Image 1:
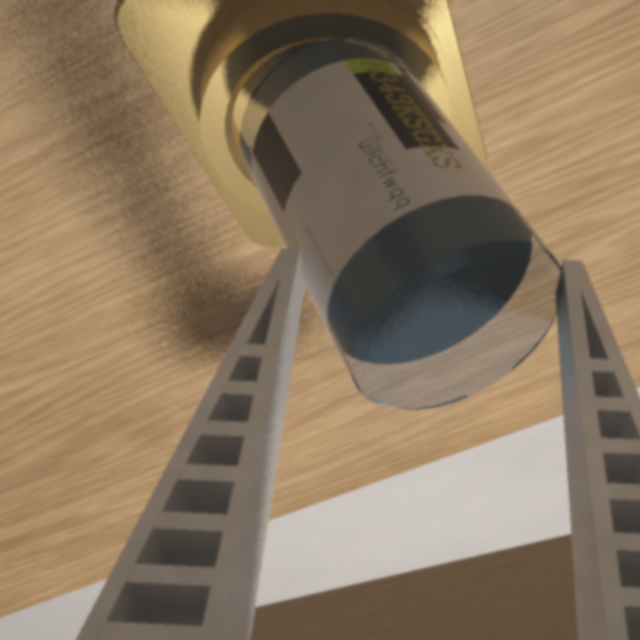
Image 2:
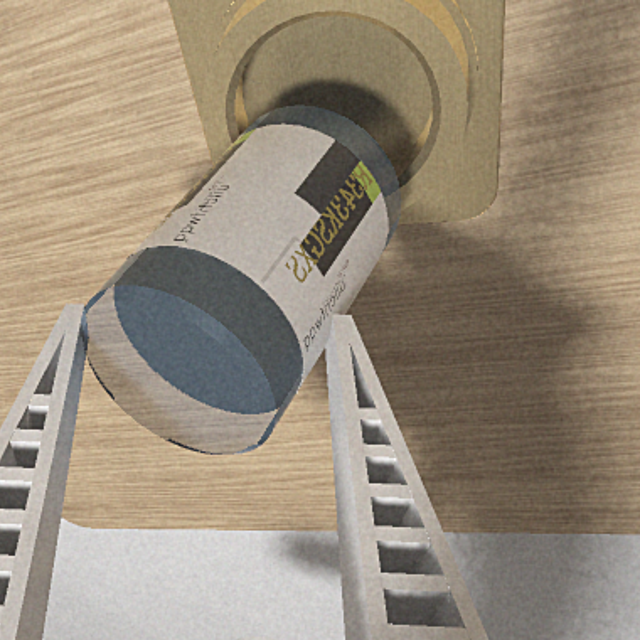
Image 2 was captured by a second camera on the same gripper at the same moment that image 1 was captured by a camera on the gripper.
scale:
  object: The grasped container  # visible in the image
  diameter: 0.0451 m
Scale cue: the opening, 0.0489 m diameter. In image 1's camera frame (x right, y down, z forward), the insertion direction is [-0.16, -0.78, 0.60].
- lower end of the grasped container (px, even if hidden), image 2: (316, 188)
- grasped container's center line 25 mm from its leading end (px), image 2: (273, 245)
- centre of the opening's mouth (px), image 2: (329, 120)
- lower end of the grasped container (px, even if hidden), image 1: (329, 122)
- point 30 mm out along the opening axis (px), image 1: (340, 208)
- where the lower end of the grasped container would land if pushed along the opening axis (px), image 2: (323, 160)
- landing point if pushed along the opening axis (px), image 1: (324, 93)

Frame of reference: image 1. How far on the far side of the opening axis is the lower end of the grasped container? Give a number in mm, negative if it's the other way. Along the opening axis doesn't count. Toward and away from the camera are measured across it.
-11.5

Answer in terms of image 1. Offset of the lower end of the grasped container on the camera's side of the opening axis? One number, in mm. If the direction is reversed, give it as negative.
11.5

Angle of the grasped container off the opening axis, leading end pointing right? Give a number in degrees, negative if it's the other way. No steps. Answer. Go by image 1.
-15.0
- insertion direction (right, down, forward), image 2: [0.25, -0.77, 0.59]

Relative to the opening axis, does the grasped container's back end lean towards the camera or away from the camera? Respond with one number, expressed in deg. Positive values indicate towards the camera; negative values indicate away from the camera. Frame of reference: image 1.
-0.9
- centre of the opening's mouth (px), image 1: (328, 131)
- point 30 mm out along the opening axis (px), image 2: (310, 192)

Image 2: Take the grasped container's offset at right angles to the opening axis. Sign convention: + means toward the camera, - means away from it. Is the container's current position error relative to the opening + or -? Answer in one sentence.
The error is -.
